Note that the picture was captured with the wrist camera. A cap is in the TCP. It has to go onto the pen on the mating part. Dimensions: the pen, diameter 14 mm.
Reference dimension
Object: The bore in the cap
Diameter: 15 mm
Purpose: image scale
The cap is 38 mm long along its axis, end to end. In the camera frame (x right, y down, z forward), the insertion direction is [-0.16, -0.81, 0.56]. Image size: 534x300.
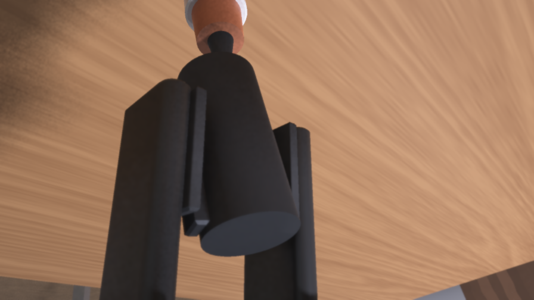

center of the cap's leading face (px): (216, 81)
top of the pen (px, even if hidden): (223, 60)
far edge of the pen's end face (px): (224, 66)
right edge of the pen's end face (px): (231, 59)
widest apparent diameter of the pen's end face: 16 px
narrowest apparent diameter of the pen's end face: 12 px
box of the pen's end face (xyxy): [215, 54, 231, 66]
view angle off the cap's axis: 45.6°
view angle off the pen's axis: 42.5°
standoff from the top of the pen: 13 mm
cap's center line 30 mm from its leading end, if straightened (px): (231, 199)
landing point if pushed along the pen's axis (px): (211, 43)
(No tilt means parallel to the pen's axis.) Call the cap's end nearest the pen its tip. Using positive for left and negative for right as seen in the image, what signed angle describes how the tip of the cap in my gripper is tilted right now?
3.9°
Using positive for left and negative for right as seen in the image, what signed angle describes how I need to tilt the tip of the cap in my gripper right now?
-3.9°
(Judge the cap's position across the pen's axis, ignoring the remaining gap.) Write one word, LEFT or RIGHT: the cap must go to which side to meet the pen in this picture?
RIGHT
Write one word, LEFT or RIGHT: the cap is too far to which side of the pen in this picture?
LEFT
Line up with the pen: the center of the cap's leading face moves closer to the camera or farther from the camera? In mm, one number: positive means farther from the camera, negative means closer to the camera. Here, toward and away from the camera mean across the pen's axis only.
+6
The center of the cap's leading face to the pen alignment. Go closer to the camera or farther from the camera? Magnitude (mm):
farther, 6 mm
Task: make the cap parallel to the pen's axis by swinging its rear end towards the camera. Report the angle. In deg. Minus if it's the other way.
+0.4
